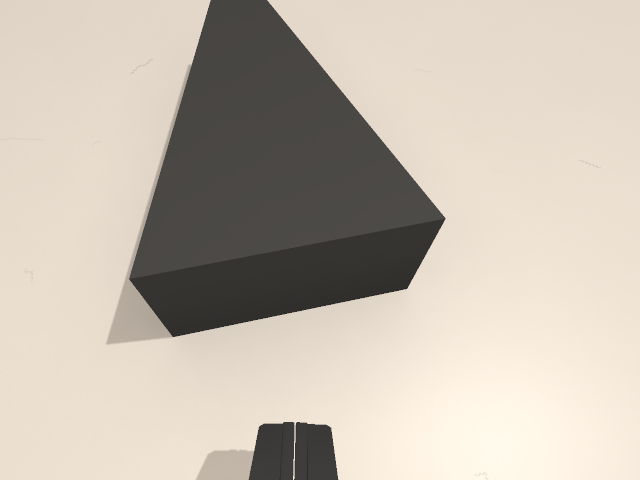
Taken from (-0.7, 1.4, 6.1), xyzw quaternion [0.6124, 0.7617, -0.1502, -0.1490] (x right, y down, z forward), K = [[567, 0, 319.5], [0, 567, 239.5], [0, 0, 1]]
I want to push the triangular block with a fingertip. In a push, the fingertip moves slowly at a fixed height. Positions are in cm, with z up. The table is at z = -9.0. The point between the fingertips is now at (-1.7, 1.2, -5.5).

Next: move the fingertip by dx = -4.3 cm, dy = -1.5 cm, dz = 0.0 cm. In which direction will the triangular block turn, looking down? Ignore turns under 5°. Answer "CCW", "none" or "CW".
none

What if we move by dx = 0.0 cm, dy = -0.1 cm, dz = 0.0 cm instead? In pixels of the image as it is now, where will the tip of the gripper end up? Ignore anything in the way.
(288, 438)

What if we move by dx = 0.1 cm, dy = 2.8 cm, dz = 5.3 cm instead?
(553, 455)

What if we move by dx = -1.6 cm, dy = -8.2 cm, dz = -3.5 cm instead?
(7, 319)

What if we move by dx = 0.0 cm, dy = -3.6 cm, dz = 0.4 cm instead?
(110, 393)

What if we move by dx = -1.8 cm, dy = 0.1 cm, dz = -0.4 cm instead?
(319, 353)

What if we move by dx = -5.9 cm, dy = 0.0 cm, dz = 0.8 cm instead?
(354, 160)
